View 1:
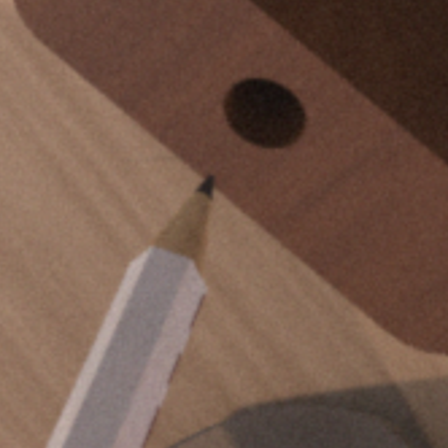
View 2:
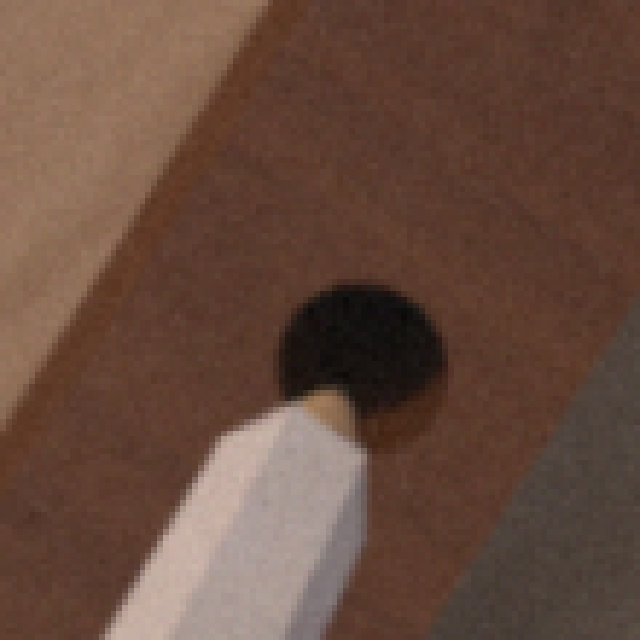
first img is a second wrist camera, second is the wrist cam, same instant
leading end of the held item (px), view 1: (211, 177)
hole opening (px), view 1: (264, 113)
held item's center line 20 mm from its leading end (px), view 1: (150, 320)
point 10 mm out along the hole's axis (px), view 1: (241, 167)
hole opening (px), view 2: (362, 368)
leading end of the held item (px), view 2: (340, 393)
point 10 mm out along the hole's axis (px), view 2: (355, 433)
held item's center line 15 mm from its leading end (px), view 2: (289, 494)
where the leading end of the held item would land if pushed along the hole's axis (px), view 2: (350, 317)
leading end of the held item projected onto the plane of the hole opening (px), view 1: (239, 111)
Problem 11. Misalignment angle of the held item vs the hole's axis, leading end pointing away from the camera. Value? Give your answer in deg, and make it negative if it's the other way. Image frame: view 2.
0
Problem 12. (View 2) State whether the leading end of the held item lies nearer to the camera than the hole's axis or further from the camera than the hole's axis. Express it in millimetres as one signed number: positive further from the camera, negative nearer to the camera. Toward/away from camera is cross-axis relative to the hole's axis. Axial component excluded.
-2.7
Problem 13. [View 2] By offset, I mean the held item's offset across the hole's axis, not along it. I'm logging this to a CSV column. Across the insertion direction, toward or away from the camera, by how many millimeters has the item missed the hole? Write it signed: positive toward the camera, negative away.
2.7
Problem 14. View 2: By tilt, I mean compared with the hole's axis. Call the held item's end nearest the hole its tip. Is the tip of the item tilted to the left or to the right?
The tip is tilted to the right.
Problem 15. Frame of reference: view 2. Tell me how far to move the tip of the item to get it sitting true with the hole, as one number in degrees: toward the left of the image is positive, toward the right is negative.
7°
